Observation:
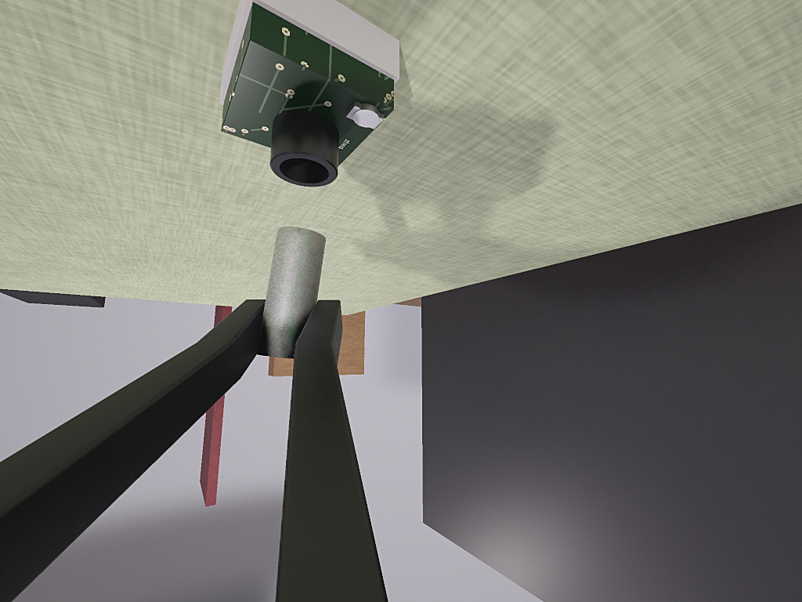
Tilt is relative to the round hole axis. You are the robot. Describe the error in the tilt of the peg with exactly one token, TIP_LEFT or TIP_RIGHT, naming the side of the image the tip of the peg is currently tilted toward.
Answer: TIP_RIGHT
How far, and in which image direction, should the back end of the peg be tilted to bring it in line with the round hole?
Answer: 5° to the right
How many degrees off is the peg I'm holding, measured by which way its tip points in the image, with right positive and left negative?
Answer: 5°
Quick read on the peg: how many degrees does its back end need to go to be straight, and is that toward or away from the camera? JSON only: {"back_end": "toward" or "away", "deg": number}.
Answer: {"back_end": "toward", "deg": 3}
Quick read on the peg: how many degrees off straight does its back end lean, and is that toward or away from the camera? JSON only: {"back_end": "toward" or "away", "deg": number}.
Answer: {"back_end": "away", "deg": 3}
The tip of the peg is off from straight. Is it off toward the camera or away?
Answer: toward
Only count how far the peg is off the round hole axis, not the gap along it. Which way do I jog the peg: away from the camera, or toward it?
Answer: away
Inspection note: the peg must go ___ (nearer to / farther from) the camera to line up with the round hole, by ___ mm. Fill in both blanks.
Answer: Farther from, 3.3 mm
